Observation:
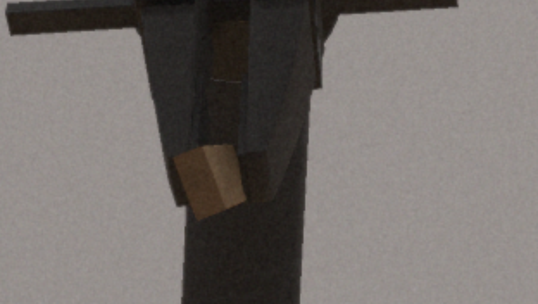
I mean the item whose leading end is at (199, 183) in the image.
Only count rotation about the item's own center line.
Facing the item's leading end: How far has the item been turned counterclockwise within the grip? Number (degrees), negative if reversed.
18
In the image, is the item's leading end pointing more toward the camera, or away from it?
toward
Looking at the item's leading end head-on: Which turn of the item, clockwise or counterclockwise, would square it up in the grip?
clockwise
